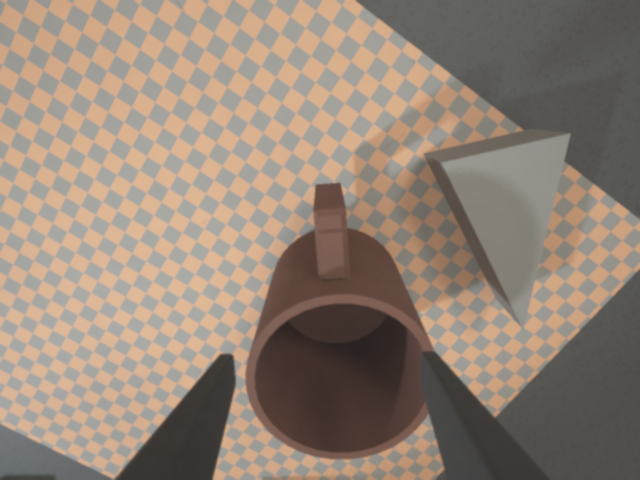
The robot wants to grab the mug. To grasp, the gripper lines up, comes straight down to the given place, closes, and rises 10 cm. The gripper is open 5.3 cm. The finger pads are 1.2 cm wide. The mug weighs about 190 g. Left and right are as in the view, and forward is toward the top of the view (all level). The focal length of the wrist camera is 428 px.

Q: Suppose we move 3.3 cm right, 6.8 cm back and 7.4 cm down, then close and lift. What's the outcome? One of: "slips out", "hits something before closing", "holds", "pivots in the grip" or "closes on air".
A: hits something before closing
